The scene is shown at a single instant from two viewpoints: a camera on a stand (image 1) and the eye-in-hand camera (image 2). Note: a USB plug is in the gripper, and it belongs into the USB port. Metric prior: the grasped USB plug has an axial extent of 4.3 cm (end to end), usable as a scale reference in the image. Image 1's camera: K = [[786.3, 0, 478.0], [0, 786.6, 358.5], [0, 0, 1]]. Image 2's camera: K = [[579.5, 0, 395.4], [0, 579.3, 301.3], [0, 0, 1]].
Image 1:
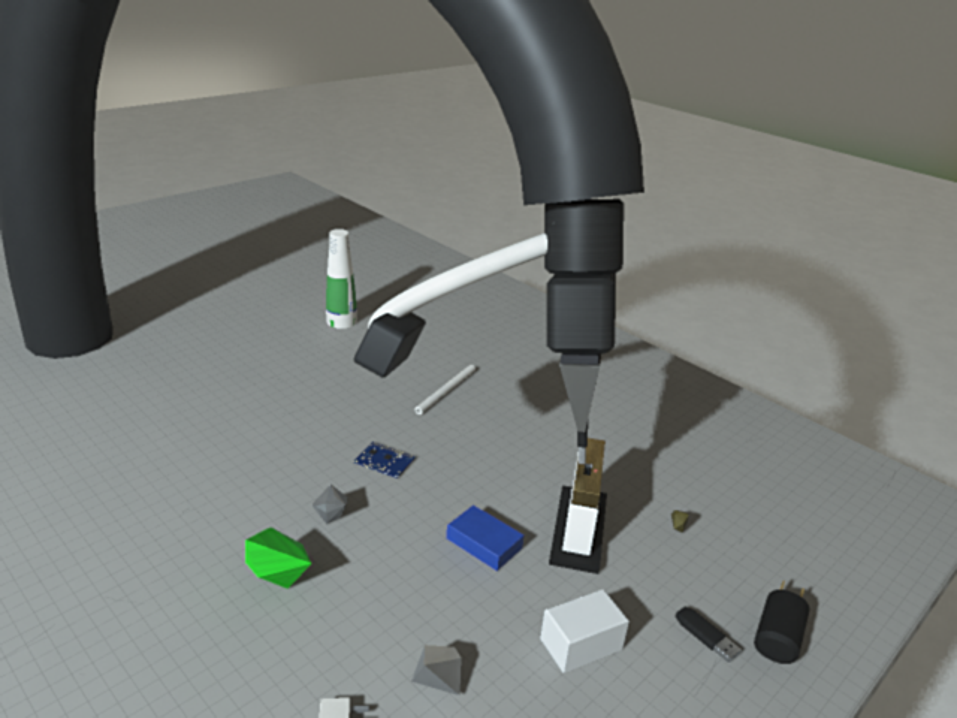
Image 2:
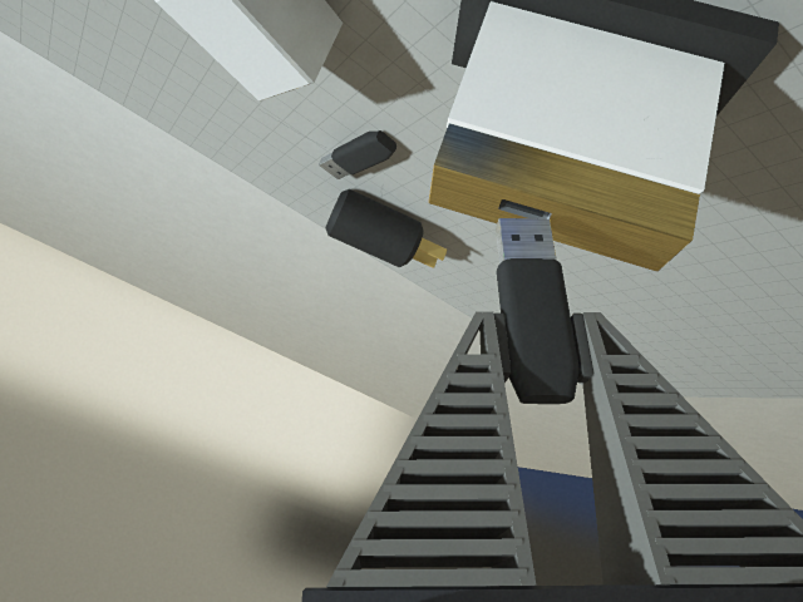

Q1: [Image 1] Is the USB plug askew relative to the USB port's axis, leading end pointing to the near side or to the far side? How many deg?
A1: near side, 18.4 degrees
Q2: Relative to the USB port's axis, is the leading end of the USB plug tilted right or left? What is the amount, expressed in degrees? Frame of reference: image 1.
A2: right, 8.6 degrees
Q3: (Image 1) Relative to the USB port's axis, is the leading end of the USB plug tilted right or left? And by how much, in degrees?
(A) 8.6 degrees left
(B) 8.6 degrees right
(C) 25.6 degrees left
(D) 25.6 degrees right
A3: B
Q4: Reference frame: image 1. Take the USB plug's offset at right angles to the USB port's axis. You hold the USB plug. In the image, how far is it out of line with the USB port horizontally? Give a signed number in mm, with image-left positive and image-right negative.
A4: +4.6 mm
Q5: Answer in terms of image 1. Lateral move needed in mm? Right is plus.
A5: 4.6 mm
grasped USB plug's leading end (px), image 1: (582, 461)
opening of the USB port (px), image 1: (587, 469)
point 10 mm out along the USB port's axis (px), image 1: (589, 458)
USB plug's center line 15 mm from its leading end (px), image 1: (582, 440)
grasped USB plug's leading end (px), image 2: (522, 223)
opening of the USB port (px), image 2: (524, 211)
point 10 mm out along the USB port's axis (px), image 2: (514, 245)
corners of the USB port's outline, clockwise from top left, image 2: (501, 198), (552, 213), (546, 223), (497, 209)
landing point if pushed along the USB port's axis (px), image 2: (528, 201)
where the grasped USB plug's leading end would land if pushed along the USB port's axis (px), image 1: (581, 468)
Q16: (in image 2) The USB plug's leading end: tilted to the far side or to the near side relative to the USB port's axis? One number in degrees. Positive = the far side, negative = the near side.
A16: 7.1
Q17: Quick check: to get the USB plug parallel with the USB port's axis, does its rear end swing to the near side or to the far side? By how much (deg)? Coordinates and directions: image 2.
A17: far side, 7.1 degrees
